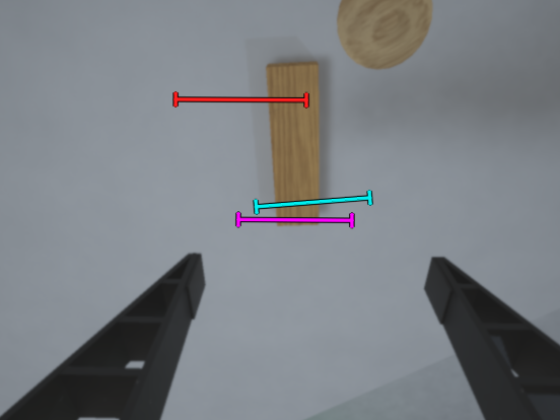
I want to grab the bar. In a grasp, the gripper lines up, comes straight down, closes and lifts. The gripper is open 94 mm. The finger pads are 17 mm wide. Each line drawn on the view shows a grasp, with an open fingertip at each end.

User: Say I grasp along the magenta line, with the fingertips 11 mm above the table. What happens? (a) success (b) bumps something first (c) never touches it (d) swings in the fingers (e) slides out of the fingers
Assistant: a
